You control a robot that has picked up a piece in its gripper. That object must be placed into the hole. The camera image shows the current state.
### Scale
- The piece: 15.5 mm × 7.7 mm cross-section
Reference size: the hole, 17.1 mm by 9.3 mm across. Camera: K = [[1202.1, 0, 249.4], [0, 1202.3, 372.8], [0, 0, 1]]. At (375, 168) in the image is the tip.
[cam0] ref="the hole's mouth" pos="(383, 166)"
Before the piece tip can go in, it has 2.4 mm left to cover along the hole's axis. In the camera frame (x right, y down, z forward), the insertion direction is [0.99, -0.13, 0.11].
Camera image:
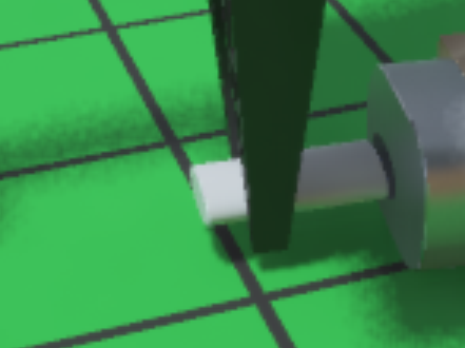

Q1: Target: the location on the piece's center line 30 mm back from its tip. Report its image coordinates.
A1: (211, 194)

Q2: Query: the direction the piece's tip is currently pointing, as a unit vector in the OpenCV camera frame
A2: [0.97, -0.18, 0.16]

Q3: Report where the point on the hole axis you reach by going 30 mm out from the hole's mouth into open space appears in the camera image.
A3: (220, 184)

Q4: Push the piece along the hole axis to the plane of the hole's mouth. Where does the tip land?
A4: (388, 166)

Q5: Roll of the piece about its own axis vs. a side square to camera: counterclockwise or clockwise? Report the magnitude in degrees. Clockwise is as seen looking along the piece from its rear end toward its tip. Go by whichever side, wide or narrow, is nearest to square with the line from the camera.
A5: Clockwise, 34°

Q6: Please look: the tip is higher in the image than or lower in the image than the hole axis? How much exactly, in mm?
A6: 0 mm

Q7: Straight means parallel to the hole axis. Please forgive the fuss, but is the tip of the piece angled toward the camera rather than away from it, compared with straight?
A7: No

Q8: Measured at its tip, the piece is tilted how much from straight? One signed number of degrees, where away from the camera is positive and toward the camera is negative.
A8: +3°

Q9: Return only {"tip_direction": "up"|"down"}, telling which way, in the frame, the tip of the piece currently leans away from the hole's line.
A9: {"tip_direction": "up"}

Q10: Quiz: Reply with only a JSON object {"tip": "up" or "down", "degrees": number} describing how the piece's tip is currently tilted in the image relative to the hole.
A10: {"tip": "up", "degrees": 2}

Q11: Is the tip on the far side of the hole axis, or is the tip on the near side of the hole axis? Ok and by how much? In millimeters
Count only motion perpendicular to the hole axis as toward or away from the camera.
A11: Hard to tell from this view: probably between 6 mm to the near side and 5 mm to the far side. A closer look or another angle would help.
